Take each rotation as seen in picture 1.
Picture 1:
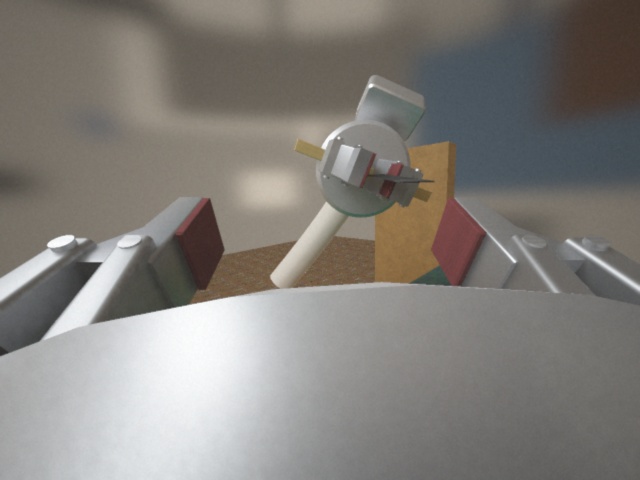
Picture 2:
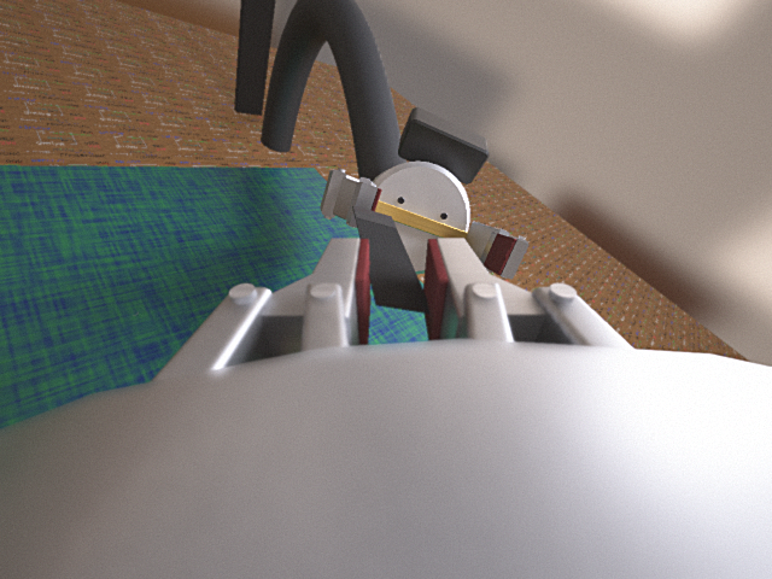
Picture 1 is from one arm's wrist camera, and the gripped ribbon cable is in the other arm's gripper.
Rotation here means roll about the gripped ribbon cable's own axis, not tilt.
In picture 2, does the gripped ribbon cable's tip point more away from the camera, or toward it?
away
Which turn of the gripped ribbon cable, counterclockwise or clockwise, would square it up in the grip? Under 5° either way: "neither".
clockwise
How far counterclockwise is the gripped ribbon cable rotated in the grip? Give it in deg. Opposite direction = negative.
21
